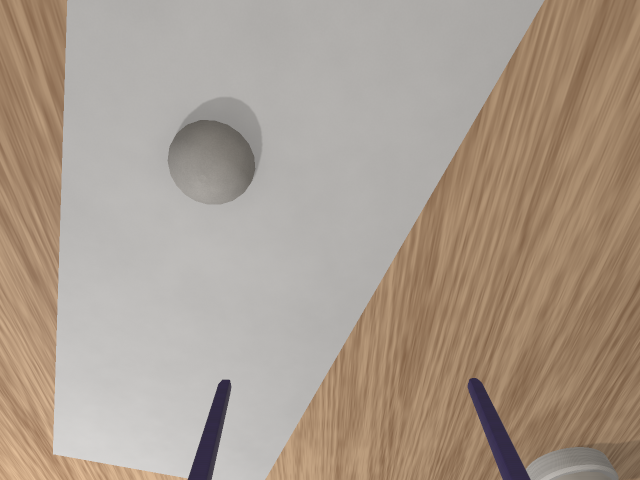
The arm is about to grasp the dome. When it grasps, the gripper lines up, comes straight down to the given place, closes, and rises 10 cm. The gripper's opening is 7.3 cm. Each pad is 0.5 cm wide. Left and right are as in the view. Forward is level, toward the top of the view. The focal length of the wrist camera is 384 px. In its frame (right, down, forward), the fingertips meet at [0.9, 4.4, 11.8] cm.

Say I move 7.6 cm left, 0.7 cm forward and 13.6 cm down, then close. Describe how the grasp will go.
It slips out of the fingers as they lift.

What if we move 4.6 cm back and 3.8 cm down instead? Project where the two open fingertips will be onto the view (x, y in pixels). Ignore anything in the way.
[259, 379] and [419, 378]

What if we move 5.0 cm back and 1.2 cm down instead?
[251, 438] and [433, 437]

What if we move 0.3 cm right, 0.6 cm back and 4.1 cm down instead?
[260, 308] and [439, 308]

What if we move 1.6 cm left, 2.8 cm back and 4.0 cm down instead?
[218, 348] and [386, 347]

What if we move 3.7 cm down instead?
[248, 303] and [436, 303]

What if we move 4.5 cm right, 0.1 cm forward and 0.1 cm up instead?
[377, 384] and [617, 383]
